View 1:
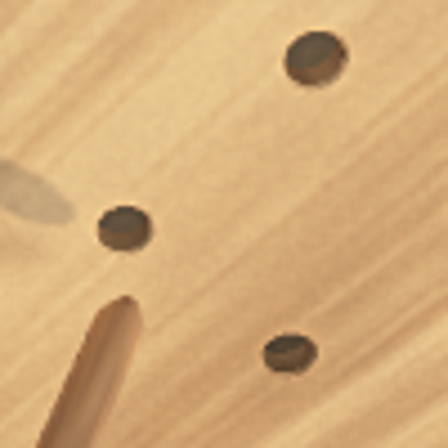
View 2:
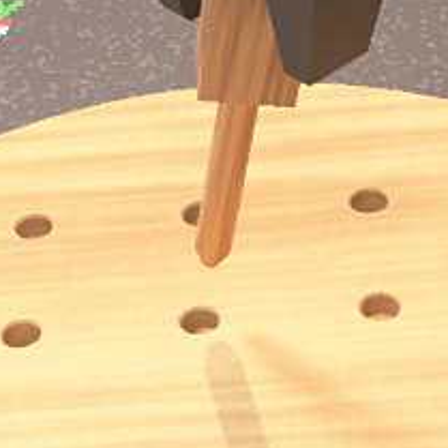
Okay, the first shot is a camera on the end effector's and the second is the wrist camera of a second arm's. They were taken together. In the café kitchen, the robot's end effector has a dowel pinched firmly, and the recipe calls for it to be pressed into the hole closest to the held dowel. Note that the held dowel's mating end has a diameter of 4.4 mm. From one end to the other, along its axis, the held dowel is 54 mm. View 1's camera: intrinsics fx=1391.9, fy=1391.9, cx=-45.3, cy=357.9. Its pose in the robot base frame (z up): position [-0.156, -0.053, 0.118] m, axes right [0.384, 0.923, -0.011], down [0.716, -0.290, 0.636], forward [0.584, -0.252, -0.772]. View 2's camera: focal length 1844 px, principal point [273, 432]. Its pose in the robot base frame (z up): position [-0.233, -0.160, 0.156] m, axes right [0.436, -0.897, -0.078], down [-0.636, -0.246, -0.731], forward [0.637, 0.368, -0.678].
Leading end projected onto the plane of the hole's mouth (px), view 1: [119, 254]
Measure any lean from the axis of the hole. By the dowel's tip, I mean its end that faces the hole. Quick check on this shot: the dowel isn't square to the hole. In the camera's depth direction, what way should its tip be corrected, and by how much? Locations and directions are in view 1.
Toward the camera, 4°
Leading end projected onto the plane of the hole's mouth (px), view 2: [217, 310]
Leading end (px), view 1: [126, 307]
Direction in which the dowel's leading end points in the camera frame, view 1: [0.33, -0.60, 0.73]
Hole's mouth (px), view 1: [123, 231]
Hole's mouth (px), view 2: [200, 319]
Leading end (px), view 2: [210, 259]
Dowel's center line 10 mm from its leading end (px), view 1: [96, 379]
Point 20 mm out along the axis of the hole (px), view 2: [181, 183]
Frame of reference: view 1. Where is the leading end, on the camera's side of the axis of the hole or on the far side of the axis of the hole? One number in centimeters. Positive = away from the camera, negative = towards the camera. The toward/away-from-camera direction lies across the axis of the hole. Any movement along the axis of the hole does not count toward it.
0.25
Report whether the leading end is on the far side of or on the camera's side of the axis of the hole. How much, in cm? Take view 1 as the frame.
0.25 cm to the far side
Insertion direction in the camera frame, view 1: [0.01, -0.64, 0.77]
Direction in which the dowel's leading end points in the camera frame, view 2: [-0.14, 0.54, 0.83]
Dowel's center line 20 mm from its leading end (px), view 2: [230, 146]
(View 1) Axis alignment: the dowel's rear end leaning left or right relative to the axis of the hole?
Left
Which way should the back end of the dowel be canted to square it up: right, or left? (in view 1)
It should be canted right.
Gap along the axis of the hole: 0.77 cm
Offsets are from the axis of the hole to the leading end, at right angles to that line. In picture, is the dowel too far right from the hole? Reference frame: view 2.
Yes
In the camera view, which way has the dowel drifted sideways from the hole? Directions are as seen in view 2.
To the right
